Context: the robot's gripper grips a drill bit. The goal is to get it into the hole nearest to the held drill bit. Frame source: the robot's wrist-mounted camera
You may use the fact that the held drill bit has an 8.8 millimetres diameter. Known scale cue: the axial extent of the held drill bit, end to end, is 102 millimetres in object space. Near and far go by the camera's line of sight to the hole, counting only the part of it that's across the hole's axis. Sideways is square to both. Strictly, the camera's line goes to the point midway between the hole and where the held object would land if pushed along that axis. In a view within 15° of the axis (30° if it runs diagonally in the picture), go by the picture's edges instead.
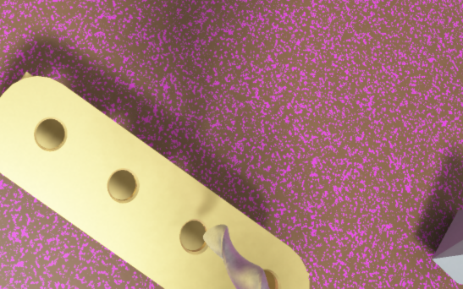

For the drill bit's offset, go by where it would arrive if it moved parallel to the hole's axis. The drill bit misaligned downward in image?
No
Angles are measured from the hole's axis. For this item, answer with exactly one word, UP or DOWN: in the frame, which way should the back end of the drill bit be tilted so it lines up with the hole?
UP
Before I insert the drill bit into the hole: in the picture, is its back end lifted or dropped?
Dropped
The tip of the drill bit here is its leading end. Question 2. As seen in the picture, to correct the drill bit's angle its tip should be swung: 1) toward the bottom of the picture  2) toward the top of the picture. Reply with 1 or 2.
1
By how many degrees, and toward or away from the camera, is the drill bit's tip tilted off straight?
1.5 degrees, away from the camera.
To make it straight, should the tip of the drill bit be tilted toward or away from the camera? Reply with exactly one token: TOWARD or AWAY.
TOWARD
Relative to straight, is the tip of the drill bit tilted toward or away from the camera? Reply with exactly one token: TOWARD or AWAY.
AWAY
